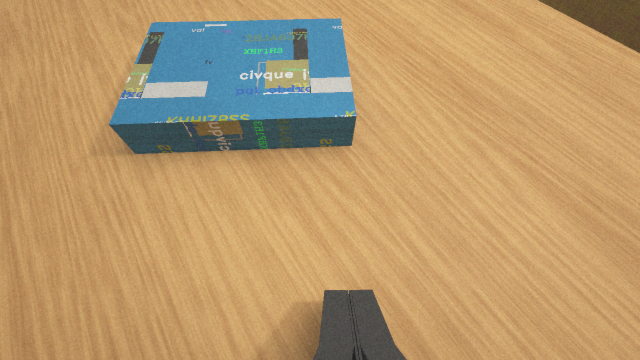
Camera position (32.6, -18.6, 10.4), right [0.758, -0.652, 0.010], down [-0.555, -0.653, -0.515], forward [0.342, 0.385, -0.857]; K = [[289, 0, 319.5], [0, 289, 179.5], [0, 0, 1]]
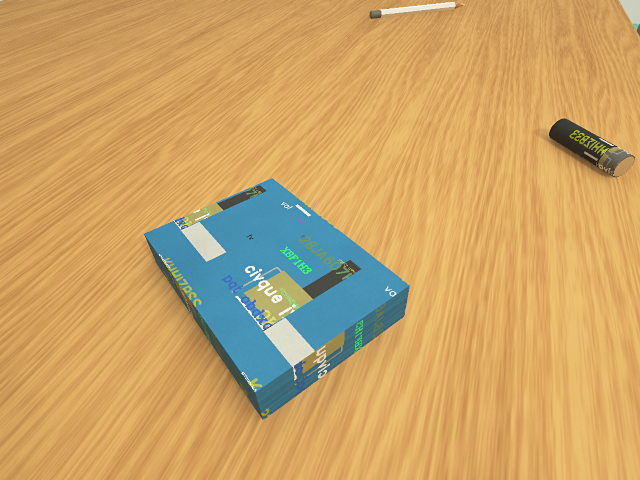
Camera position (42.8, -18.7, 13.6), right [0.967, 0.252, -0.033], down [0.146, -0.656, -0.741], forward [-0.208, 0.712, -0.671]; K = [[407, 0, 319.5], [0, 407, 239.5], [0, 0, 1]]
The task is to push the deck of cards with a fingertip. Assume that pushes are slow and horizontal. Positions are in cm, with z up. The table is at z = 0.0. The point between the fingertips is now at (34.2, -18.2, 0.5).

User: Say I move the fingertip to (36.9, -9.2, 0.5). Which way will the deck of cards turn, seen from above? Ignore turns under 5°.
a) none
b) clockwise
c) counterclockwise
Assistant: a
